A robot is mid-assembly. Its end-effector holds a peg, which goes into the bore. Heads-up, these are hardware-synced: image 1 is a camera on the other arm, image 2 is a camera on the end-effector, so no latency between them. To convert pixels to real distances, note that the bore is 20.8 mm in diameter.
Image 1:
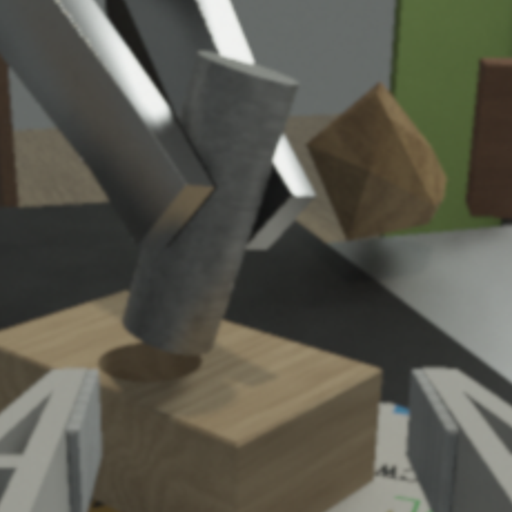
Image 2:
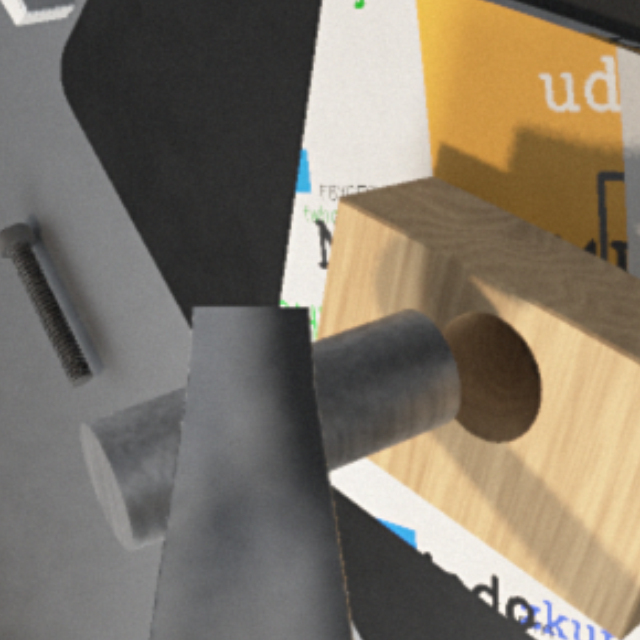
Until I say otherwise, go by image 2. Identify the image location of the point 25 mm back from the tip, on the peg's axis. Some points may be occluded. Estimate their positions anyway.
(277, 423)
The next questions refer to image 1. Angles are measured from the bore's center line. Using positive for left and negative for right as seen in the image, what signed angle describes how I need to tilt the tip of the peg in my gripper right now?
-17°
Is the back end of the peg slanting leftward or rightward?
It slants rightward.
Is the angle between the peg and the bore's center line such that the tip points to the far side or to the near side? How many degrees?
1° to the far side
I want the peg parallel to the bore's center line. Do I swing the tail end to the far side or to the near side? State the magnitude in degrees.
1° to the far side
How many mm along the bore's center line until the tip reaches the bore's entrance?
7.9 mm
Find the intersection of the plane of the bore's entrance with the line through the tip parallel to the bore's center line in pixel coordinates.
(168, 371)
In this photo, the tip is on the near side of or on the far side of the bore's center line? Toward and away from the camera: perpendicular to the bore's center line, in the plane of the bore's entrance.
near side
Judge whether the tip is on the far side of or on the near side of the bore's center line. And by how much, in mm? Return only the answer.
5.2 mm to the near side
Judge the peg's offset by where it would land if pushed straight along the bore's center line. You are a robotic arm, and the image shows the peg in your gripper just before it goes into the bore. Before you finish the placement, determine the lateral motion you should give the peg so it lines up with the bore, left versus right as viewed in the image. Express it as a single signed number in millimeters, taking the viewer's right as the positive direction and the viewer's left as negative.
-3.6 mm
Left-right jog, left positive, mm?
3.6 mm
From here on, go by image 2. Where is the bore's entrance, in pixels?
(486, 378)
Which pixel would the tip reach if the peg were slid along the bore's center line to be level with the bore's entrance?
(457, 353)
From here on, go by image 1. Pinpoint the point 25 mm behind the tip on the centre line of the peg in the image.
(205, 209)
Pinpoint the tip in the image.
(167, 332)
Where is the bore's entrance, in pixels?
(149, 361)
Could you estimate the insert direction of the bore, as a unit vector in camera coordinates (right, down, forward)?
[0.00, 0.92, 0.38]
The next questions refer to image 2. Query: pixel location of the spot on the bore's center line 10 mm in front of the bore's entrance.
(444, 396)
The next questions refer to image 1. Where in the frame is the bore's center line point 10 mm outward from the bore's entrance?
(148, 313)
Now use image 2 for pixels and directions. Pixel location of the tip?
(424, 367)
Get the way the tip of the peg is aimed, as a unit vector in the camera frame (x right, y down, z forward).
[0.89, -0.32, 0.33]
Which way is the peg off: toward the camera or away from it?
Away from the camera, 3.5 mm.
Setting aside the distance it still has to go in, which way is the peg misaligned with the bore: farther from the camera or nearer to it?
Farther
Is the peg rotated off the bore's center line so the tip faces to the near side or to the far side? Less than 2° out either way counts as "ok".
near side
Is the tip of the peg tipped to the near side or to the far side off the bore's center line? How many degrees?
17° to the near side
